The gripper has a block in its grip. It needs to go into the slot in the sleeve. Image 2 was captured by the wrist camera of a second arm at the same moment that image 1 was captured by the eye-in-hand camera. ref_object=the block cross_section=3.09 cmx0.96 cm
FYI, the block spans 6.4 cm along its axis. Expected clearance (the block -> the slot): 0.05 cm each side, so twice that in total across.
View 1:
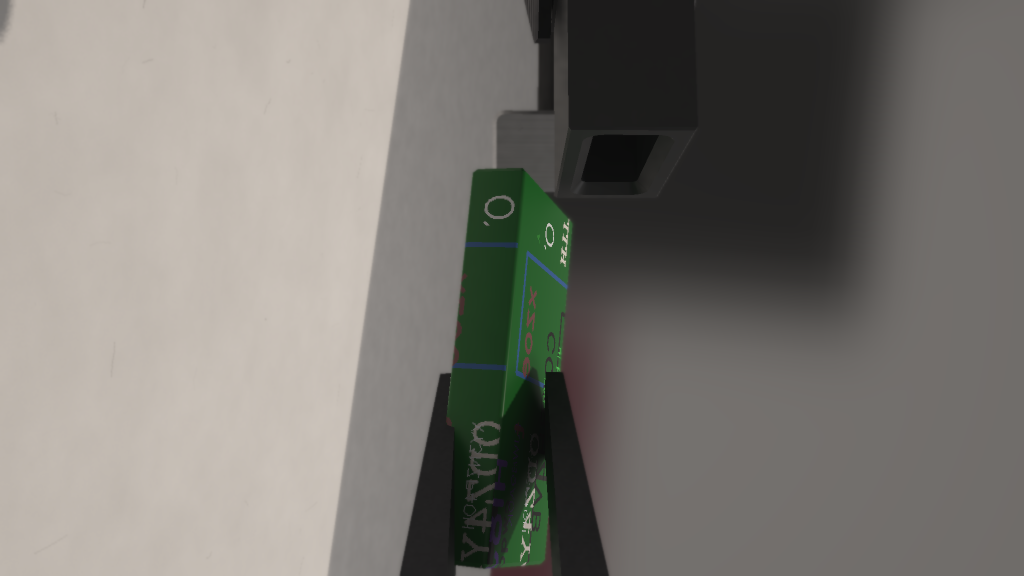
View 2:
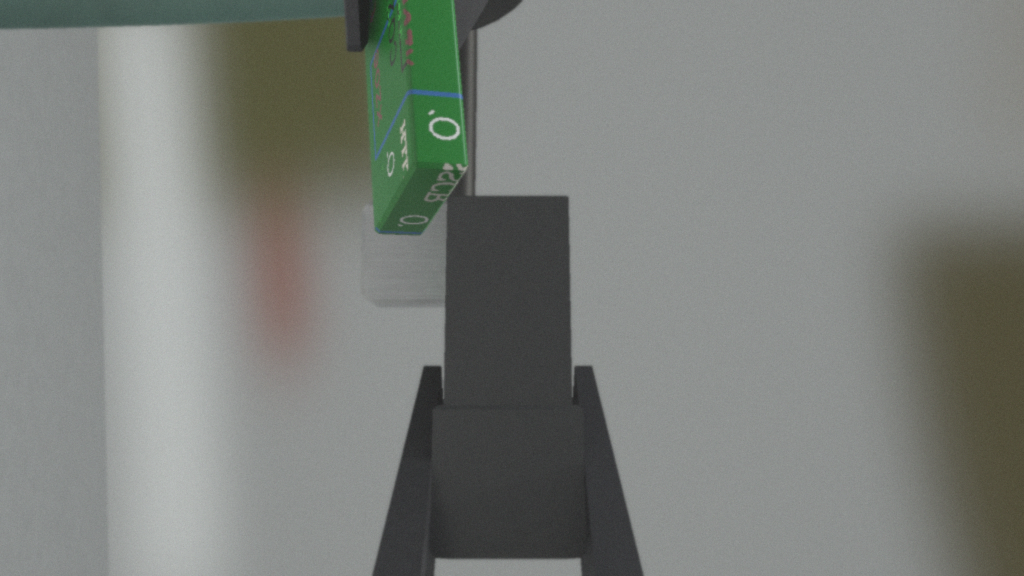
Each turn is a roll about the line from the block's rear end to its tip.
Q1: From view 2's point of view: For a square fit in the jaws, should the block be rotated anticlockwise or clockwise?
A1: anticlockwise
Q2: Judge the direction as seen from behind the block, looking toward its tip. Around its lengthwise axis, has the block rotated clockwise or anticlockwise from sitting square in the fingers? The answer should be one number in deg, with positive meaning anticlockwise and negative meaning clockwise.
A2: +19
